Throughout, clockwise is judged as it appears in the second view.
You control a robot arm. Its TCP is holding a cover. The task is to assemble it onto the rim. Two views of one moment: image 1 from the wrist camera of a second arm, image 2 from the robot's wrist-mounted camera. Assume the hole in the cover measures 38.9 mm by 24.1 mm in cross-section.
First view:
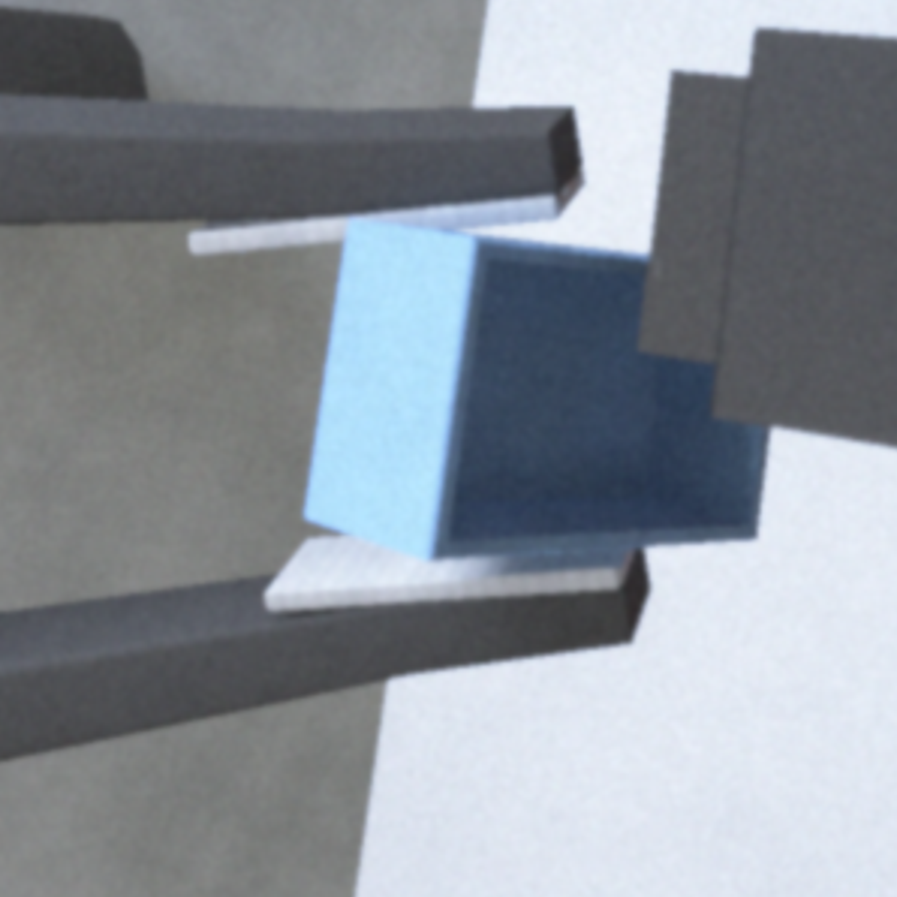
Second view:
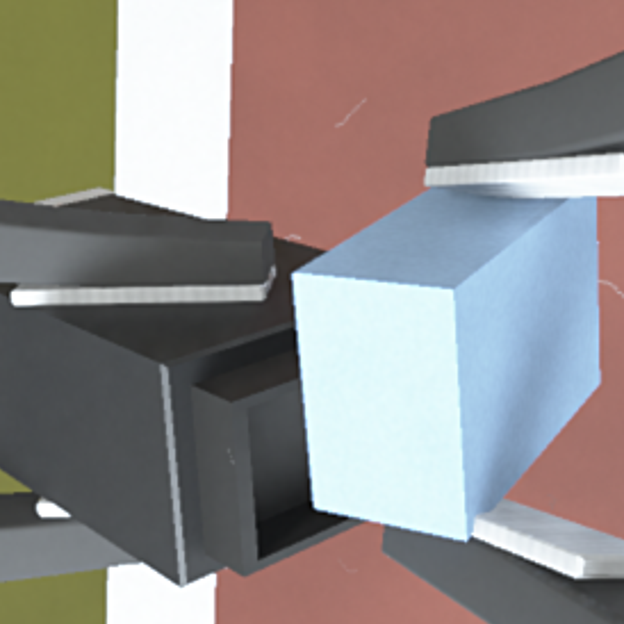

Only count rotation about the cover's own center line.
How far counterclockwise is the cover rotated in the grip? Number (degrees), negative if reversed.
+22
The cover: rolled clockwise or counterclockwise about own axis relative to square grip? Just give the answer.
counterclockwise
